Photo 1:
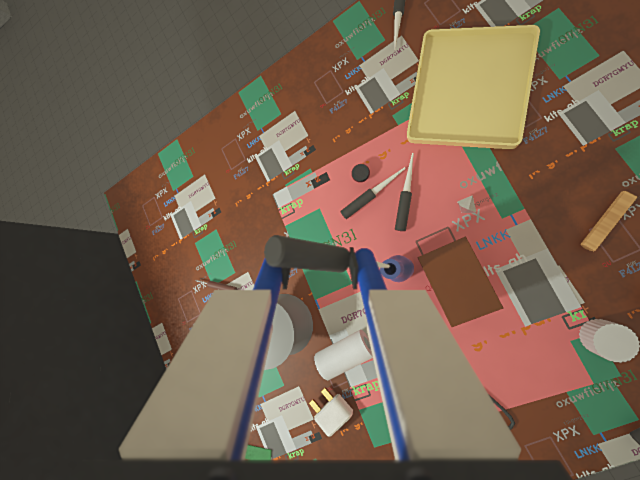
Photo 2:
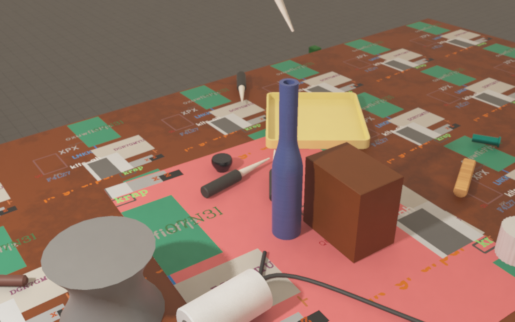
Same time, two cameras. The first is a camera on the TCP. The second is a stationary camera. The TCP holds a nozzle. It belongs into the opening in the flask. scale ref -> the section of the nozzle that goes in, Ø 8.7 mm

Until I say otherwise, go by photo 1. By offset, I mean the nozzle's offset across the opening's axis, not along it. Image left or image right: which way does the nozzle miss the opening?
Image right

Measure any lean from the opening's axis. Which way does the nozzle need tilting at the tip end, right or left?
Left

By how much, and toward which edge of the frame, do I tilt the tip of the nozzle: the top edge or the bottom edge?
4° toward the top edge

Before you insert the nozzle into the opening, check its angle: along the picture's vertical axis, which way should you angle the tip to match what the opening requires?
Up

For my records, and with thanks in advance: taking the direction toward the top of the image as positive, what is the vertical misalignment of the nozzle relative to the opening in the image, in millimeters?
+2.0 mm
